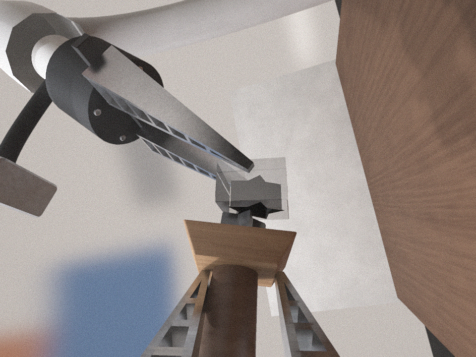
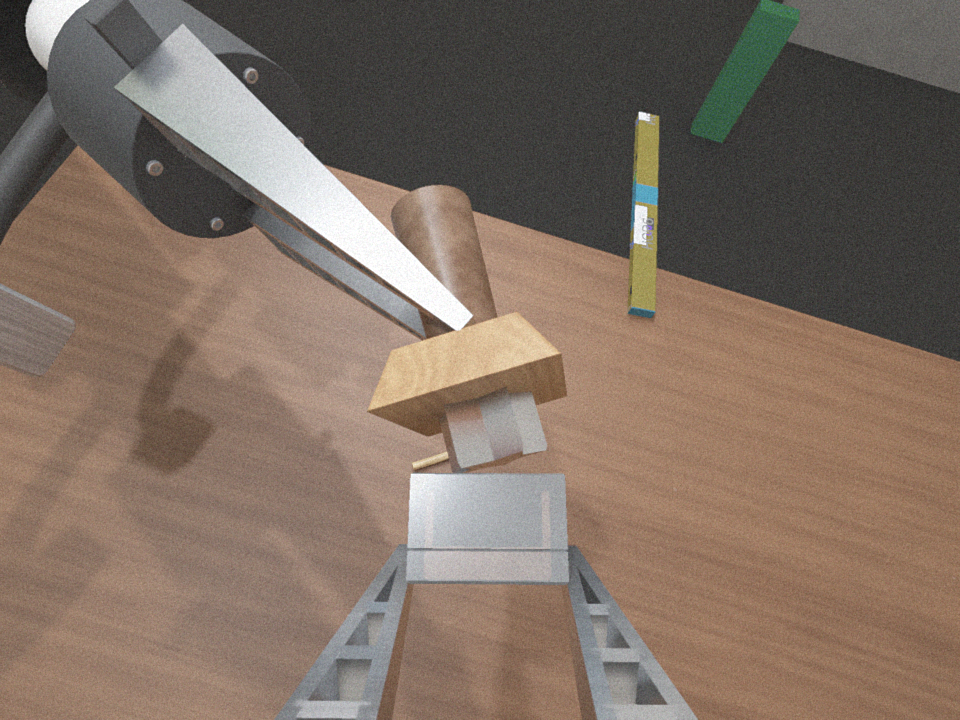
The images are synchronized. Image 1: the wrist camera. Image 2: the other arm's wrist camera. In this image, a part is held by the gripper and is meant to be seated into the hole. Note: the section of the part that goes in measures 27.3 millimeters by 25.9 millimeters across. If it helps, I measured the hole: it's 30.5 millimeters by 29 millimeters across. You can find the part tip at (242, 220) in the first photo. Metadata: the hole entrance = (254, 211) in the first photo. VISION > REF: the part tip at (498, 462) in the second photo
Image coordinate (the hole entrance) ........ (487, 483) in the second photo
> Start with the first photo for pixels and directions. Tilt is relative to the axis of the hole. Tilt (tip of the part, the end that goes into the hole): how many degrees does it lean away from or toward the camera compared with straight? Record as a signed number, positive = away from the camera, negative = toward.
14.6°

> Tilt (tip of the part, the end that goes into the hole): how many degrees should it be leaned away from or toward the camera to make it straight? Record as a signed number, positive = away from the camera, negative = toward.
-14.6°

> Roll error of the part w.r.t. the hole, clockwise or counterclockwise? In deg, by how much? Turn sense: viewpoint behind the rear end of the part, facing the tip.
clockwise, 9.5°

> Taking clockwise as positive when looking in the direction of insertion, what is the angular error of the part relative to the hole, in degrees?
9.5°

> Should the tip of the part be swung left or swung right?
It should be swung left.

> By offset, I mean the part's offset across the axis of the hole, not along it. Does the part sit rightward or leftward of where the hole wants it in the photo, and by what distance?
Leftward, 7.4 mm

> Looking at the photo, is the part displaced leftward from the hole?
Yes

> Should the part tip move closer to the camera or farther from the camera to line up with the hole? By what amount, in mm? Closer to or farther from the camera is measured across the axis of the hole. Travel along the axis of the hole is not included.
closer, 3.9 mm
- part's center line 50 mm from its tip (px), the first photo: (230, 307)
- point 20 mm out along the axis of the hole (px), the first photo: (254, 245)
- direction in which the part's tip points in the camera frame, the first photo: [0.12, -0.77, 0.62]
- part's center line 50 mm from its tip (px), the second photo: (452, 293)
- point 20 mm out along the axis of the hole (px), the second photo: (488, 412)
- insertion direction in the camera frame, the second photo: [-0.01, 0.95, -0.32]
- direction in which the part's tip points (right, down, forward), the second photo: [0.25, 0.93, -0.26]
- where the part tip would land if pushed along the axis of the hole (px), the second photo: (498, 479)
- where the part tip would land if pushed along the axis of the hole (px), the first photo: (242, 213)
